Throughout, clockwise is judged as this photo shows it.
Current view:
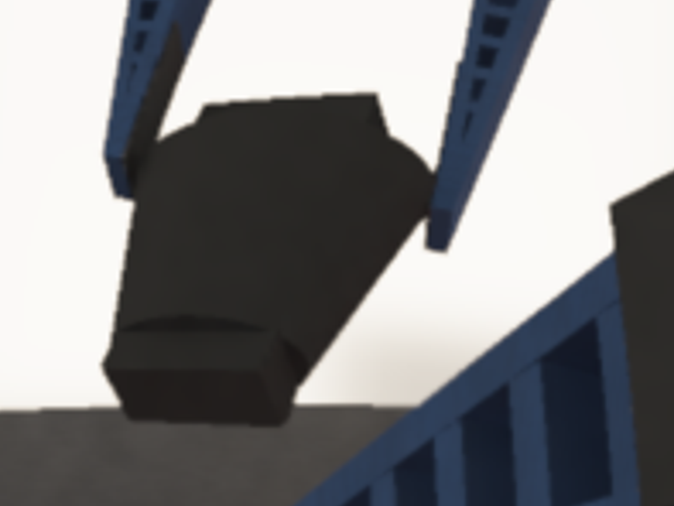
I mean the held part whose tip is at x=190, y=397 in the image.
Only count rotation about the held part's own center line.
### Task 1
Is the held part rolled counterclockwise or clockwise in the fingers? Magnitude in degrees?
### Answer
17° counterclockwise
